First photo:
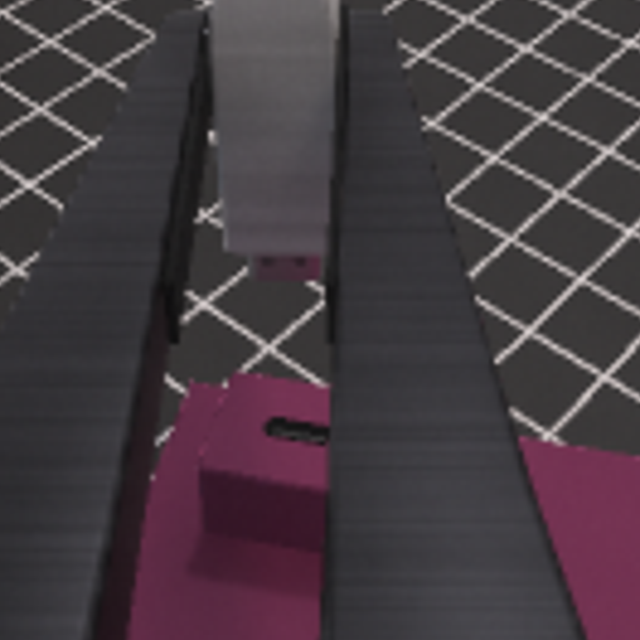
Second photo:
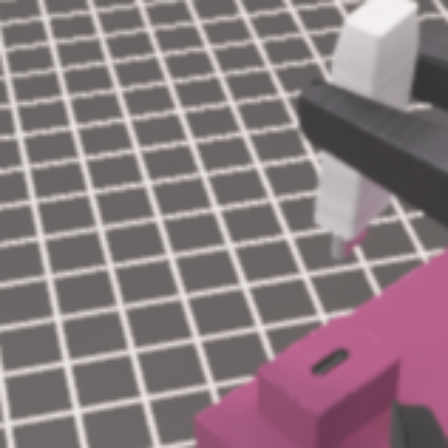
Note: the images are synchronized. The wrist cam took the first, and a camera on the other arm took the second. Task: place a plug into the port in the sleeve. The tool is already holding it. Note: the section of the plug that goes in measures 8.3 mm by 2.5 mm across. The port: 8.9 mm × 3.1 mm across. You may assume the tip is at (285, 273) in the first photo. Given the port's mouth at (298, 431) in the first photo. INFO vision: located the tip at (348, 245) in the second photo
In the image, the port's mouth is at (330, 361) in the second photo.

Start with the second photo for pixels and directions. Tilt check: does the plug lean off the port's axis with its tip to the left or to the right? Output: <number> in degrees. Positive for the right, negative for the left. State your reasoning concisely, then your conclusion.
Tip at (348, 245)
30 mm back along its center line: (369, 94)
If it were straight, that would be at (357, 90)
The difference has a component of 12.7 px to the right
At about 6.86 px/mm, that's 12.7 / 6.86 = 1.9 mm
Its top leans asin(1.9 / 30) = 4° that way, so its tip points to the left
Final answer: -4
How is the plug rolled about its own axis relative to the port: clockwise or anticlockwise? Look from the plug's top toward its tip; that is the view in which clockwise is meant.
anticlockwise
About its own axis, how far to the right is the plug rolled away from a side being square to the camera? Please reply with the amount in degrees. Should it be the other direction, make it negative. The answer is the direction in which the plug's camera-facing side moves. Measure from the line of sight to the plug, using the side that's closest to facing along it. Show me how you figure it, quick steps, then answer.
Across its tip, its midline runs from (342, 242) to (355, 249)
Square to the camera, that would run from (341, 244) to (356, 246)
So it's rolled about 27° to the left
Final answer: -27
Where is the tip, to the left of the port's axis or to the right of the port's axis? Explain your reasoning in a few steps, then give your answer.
Tip at (348, 245), port at (330, 361)
Gap along the axis ≈ 28.8 mm
Pushed straight in, it lands at (341, 369)
Its miss has a component of 11.9 px to the right
Scale that way ≈ 5.68 px/mm
Offset = 11.9 / 5.68 = 2.1 mm
Final answer: right
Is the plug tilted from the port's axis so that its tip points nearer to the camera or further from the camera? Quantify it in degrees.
further, 2°
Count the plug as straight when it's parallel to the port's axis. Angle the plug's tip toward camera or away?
toward
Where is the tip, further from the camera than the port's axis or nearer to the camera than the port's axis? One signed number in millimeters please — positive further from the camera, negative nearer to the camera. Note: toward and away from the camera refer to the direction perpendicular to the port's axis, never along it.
-1.8
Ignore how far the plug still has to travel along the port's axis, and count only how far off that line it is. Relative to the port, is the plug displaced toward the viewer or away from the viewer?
Toward the viewer
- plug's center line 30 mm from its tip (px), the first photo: (276, 72)
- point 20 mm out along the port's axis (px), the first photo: (293, 312)
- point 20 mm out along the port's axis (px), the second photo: (334, 278)
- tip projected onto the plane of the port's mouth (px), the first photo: (293, 449)
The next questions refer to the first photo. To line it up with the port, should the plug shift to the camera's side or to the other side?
the other side
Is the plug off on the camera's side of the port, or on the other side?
the camera's side
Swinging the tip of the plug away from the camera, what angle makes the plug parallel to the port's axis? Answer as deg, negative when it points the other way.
-4
